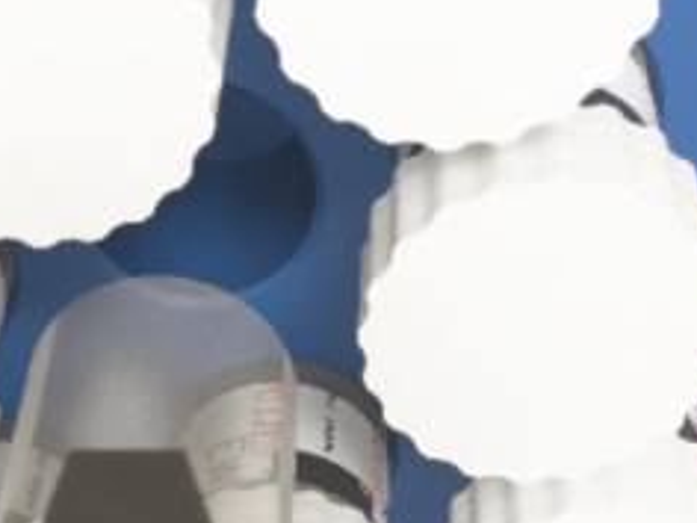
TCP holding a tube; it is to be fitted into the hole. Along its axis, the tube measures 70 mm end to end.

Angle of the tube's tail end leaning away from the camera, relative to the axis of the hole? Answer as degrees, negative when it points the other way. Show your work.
If it were straight, the tube would be seen about 36° from end-on
It's seen about 33° from end-on
Its tail end leans 36 - 33 = 3° closer to the camera, so its leading end points farther from the camera
Answer: -3
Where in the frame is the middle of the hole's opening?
(195, 199)
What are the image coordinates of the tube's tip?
(163, 389)
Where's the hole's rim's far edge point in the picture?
(178, 299)
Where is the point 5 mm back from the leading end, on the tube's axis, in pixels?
(158, 419)
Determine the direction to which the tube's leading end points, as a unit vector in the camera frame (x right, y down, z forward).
[0.09, -0.66, 0.75]
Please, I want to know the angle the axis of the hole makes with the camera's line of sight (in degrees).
30
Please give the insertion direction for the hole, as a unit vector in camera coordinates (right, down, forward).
[0.11, -0.69, 0.72]
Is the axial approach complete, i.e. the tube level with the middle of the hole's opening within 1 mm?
no
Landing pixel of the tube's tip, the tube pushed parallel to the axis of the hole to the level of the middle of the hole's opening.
(194, 198)
